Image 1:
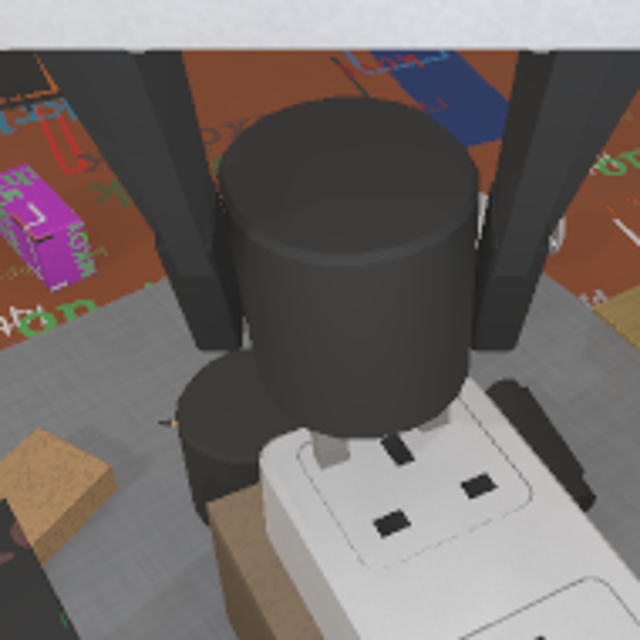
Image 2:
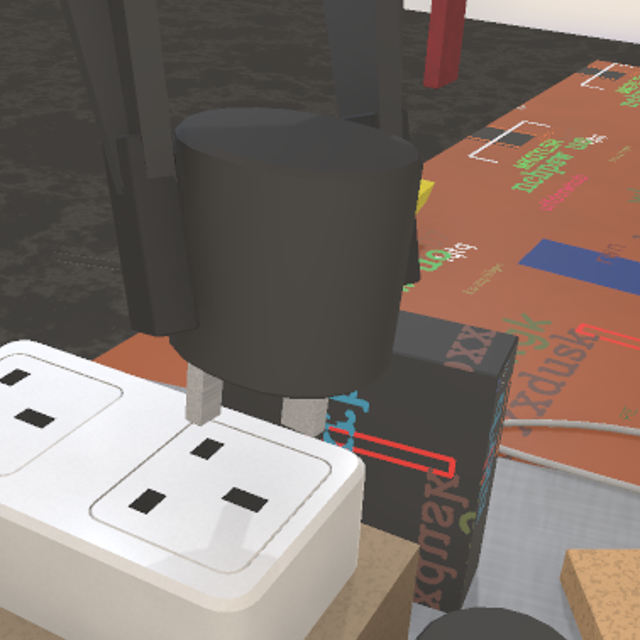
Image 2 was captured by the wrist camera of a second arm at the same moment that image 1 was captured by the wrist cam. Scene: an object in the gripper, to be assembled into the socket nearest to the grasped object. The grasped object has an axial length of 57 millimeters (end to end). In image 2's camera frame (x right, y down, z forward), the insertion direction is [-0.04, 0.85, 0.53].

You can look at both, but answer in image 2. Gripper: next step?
Swing the object's back end 4° left and 2° to the near side, pivoting on its tip. Twist it 5° counterclockwise, as seen from its back end. Move the object 12 mm left and 3 mm to the near side. Then push it straight in.
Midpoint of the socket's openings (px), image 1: [413, 473]
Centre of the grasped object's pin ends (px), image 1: [364, 409]
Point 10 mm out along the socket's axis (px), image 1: [417, 444]
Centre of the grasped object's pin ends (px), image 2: [272, 415]
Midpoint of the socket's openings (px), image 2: [215, 488]
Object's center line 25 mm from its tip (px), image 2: [283, 304]
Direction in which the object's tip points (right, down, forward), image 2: [-0.11, 0.87, 0.49]
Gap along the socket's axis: 17 mm
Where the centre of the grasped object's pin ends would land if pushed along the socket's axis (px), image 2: [271, 480]
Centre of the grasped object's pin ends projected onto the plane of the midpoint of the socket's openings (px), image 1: [361, 459]
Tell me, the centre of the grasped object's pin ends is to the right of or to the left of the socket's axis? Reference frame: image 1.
Left
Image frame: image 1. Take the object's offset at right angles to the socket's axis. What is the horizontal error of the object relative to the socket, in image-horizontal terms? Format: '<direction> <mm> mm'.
left 12 mm
